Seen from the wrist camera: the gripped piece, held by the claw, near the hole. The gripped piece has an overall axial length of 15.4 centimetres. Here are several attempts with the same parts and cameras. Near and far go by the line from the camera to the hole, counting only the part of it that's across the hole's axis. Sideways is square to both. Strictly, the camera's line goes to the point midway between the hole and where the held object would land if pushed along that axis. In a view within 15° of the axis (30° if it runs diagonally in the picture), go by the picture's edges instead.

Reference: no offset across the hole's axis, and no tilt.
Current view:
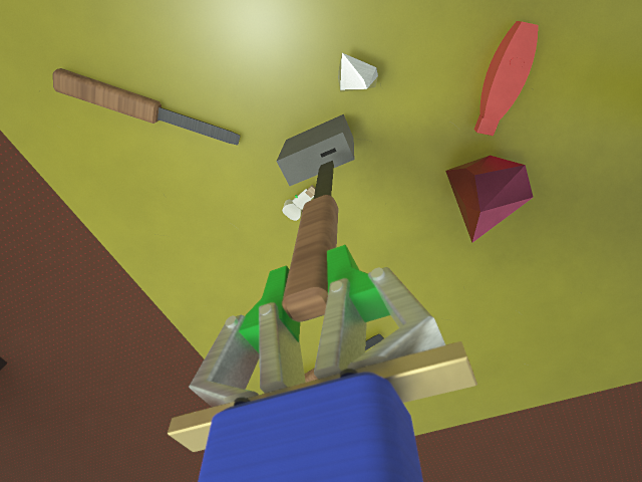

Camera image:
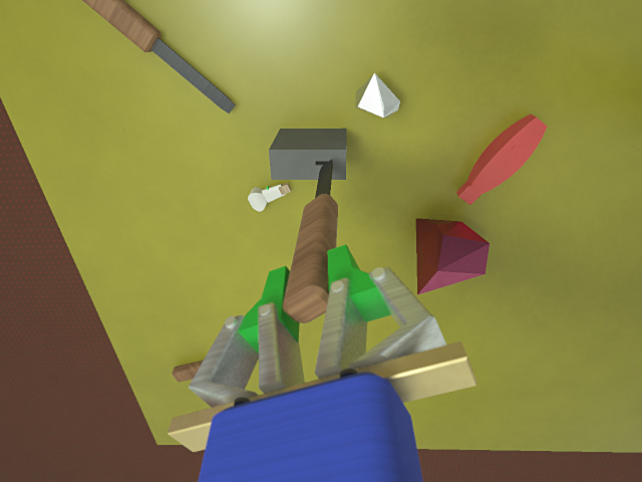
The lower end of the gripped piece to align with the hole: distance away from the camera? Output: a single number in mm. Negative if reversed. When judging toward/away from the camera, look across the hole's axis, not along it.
2.4
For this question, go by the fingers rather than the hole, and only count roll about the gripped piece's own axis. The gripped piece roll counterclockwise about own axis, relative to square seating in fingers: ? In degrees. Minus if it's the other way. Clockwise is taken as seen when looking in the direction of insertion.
14
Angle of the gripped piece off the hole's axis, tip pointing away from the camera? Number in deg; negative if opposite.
0
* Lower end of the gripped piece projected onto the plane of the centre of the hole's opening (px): (327, 160)

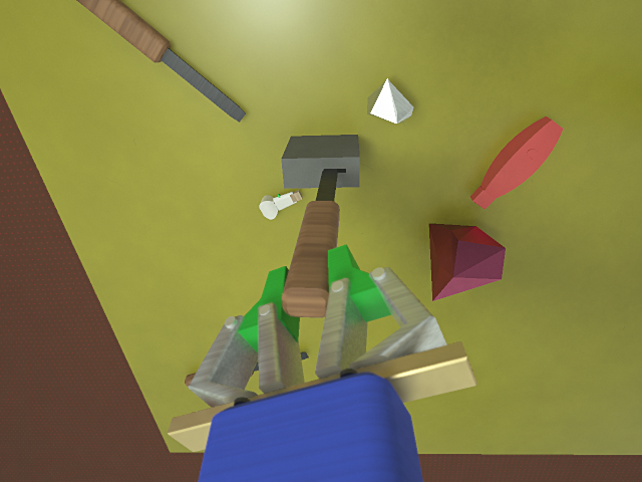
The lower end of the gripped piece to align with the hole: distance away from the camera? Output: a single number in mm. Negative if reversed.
1.0
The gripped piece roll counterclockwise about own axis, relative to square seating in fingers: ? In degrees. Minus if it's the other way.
-24
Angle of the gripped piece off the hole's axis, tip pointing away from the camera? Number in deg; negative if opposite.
2
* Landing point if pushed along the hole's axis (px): (330, 168)

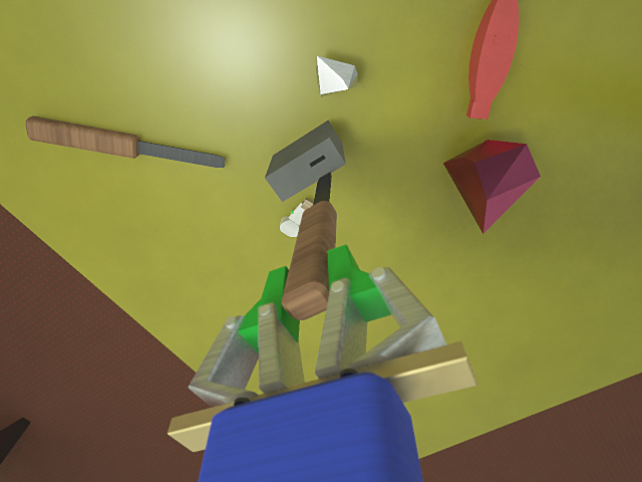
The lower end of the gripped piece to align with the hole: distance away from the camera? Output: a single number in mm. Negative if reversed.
-9.0
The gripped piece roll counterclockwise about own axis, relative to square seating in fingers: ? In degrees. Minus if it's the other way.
7
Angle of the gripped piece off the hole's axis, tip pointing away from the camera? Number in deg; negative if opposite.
2
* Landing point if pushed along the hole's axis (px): (325, 173)

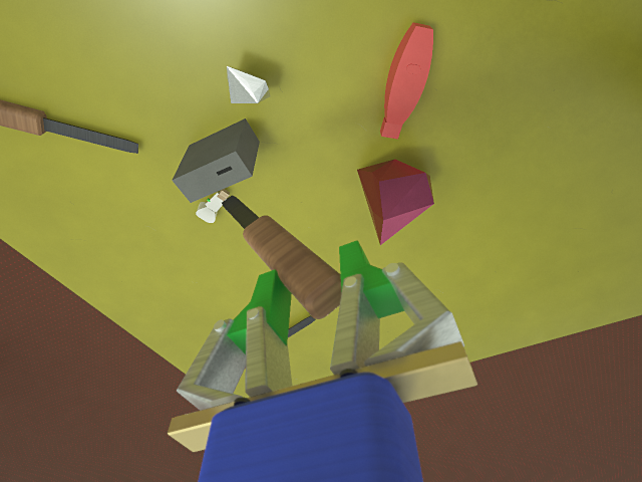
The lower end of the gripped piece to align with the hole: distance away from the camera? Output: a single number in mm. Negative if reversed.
-6.7
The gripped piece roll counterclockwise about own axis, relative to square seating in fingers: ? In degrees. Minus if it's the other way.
2
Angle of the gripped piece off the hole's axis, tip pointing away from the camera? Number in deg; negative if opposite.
27
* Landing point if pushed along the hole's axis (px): (231, 181)

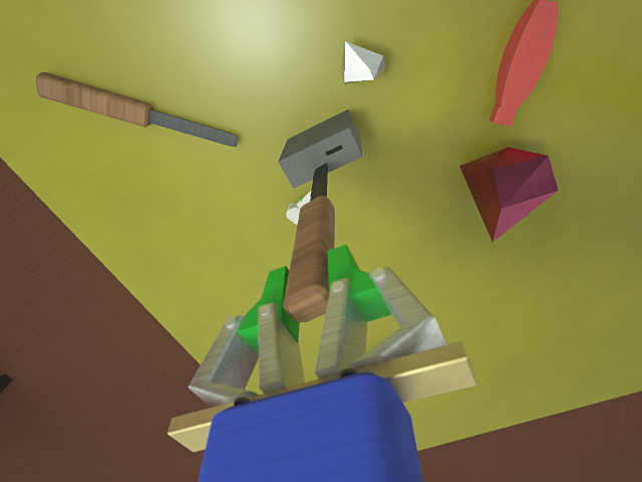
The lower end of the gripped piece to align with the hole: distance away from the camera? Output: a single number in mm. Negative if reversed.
-11.9
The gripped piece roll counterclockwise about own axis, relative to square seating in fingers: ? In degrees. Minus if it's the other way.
8
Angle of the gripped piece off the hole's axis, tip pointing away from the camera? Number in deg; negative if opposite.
1
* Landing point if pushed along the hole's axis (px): (321, 165)

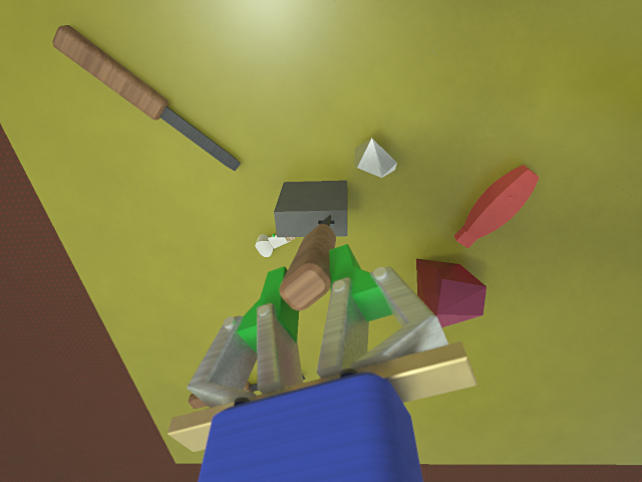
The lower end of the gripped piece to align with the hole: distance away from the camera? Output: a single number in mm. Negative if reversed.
5.6
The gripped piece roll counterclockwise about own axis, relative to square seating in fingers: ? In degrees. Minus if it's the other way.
18
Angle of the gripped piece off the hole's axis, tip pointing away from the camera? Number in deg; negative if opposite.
19
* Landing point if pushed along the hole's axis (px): (326, 215)

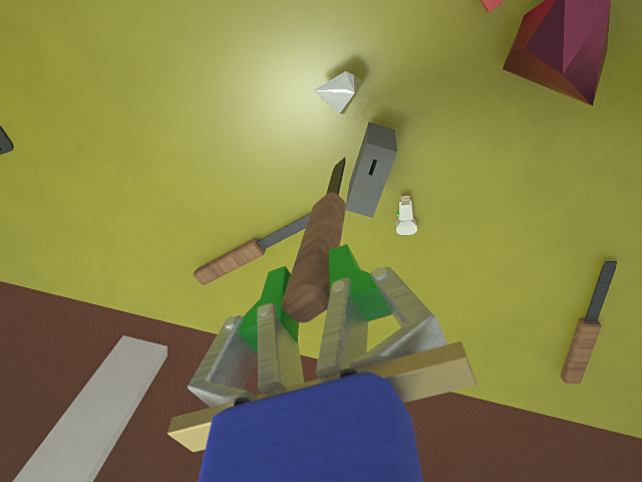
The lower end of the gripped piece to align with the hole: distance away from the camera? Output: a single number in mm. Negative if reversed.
5.2
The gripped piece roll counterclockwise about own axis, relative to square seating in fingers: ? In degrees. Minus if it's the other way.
20
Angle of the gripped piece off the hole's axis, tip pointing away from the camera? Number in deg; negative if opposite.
0
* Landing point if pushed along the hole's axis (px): (341, 156)
